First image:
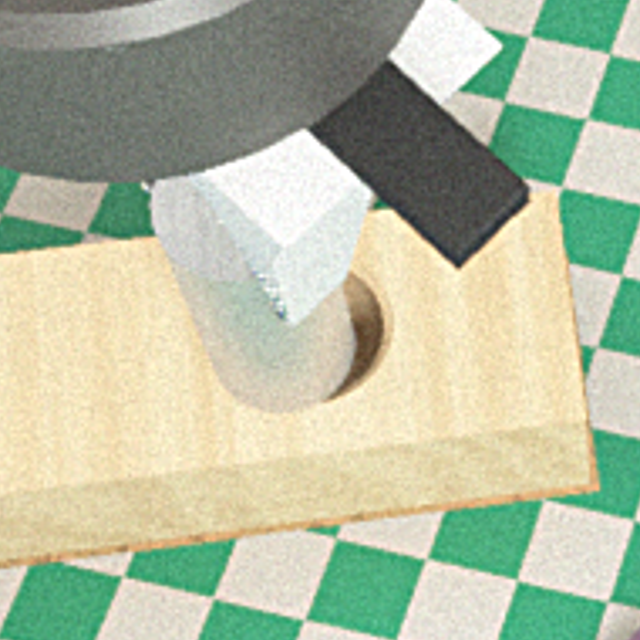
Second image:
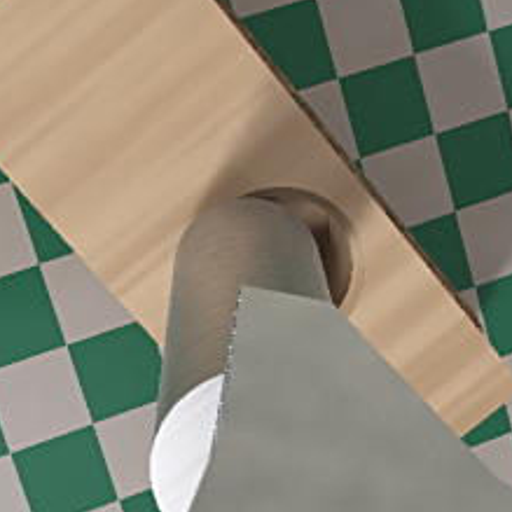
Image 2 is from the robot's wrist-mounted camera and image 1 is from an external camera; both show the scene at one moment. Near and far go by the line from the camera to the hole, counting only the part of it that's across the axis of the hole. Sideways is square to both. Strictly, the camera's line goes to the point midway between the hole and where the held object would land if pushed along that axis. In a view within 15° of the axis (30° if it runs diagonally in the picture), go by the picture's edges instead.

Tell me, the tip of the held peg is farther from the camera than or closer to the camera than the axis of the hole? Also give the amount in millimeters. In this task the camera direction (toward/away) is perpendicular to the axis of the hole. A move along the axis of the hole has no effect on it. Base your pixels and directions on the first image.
Closer, 3.1 mm
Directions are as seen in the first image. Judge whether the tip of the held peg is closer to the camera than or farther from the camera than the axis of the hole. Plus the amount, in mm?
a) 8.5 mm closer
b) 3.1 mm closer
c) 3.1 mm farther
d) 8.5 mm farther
b
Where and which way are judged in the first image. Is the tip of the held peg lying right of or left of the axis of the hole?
Left
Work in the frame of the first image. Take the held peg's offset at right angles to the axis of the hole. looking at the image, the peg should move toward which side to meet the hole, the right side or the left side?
the right side
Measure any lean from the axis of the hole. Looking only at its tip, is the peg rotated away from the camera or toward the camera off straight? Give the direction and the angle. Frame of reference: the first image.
Away from the camera, 5.3°
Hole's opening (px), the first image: (307, 325)
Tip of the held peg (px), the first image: (282, 344)
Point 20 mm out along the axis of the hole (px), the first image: (295, 280)
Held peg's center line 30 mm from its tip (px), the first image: (265, 292)
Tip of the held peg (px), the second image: (247, 268)
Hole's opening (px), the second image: (279, 272)
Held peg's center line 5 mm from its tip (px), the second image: (248, 277)
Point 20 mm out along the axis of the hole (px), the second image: (294, 303)
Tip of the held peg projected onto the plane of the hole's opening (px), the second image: (246, 266)
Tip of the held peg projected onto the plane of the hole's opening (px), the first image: (283, 347)
